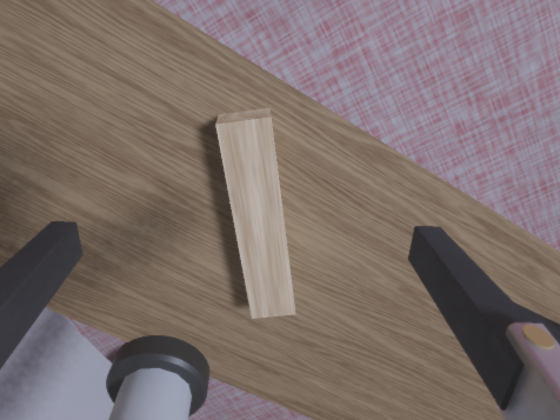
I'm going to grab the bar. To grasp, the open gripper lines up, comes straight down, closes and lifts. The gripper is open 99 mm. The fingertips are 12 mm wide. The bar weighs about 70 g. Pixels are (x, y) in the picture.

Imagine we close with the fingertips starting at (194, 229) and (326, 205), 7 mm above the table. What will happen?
It's held firmly, and lifts cleanly.
